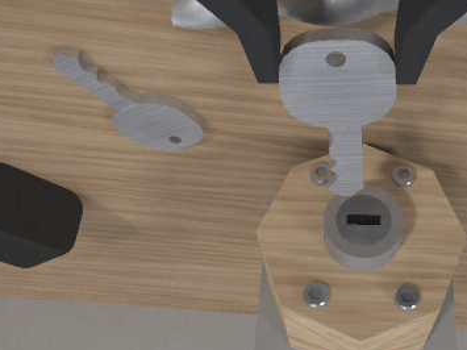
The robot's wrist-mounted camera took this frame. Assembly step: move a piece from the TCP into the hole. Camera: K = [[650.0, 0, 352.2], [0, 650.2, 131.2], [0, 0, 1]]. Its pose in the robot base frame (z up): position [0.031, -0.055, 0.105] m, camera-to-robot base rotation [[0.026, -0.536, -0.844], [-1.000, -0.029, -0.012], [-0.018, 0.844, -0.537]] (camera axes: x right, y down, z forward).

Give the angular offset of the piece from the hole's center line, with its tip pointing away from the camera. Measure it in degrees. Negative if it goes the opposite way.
-11

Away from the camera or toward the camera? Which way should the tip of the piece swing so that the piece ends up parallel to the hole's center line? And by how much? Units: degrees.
Away, 11°

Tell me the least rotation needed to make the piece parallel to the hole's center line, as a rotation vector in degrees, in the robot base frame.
[0, -11, -4]

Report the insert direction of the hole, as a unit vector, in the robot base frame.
[-1.00, 0.00, 0.00]

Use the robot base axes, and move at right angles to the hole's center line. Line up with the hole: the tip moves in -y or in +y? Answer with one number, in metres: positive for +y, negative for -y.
-0.005

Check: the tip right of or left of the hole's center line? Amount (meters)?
Left, 0.005 m

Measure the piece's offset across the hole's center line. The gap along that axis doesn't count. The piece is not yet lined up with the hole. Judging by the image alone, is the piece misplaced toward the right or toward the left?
Toward the left

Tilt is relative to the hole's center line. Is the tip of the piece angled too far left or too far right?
Too far right

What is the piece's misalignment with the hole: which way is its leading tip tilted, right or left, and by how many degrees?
Right, 4 degrees
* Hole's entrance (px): (363, 219)
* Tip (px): (345, 191)
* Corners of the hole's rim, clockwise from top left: (347, 214), (380, 215), (380, 225), (346, 224)
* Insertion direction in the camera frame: [-0.03, 0.54, 0.84]
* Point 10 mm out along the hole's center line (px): (365, 203)
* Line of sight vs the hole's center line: 25°
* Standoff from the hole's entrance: 0.016 m
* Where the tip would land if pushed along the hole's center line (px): (344, 218)
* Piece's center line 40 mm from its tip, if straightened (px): (349, 96)
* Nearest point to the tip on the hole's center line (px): (366, 192)
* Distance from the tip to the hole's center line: 0.005 m
